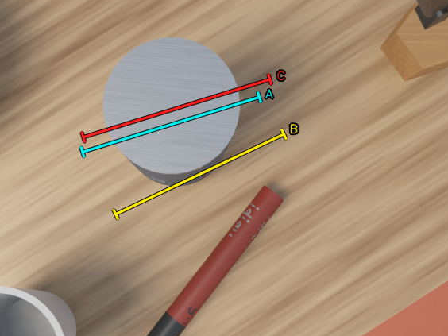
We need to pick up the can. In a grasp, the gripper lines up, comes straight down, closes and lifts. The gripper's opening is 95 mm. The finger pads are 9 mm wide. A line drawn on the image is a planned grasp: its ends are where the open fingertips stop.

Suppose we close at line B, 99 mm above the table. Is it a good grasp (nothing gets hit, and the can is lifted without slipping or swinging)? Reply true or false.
false
